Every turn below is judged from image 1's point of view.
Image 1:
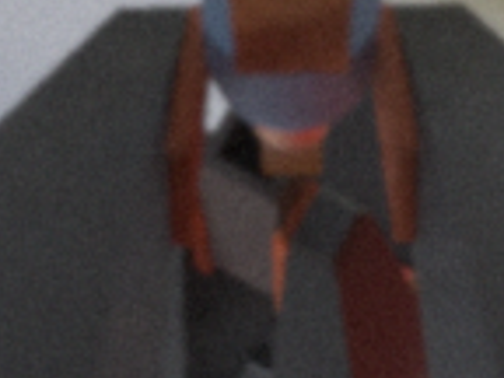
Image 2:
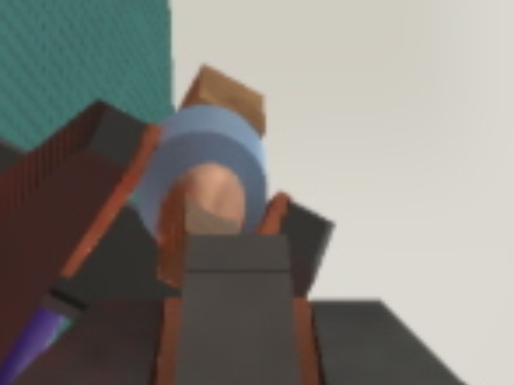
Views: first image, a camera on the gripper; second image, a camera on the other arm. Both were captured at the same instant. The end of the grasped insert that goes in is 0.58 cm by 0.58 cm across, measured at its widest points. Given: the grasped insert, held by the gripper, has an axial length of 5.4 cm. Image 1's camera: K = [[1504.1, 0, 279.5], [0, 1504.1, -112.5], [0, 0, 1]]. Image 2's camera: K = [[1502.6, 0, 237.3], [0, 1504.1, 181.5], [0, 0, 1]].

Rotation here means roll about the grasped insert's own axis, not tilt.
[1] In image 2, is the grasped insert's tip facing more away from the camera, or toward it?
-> Toward
